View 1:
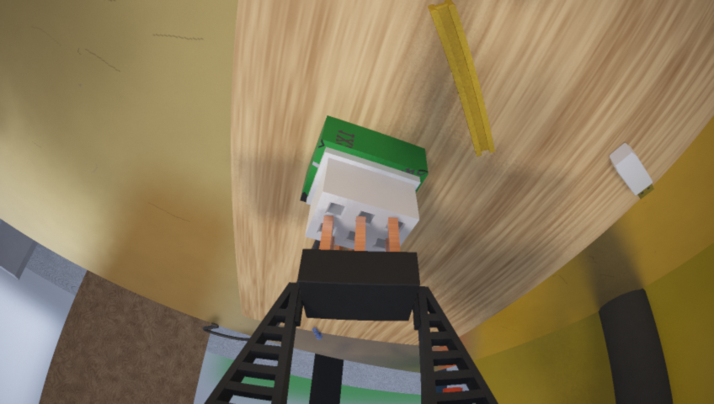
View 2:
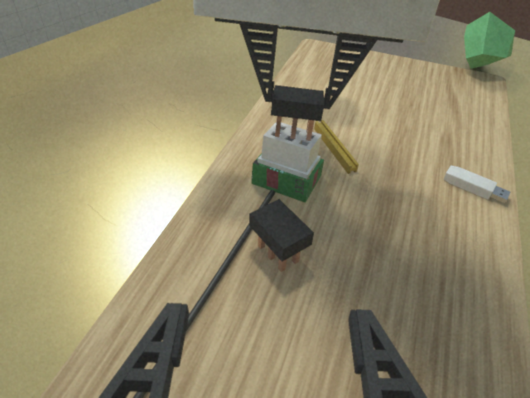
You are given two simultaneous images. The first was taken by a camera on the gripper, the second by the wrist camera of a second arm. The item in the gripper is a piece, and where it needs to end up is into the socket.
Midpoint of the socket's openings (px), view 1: (360, 228)
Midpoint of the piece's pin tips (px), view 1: (360, 230)
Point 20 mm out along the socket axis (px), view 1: (358, 270)
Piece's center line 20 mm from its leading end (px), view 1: (359, 272)
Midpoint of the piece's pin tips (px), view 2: (293, 133)
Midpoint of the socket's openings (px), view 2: (292, 135)
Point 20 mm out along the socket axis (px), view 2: (296, 111)
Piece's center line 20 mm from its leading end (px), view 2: (296, 110)
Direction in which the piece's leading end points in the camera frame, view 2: [-0.08, 0.79, 0.61]
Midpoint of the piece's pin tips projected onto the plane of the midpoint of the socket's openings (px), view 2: (292, 134)
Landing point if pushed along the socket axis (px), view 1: (360, 228)
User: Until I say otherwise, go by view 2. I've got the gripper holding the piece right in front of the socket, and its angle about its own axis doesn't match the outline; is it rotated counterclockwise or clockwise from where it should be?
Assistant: It's rotated 20° counterclockwise from where it should be.
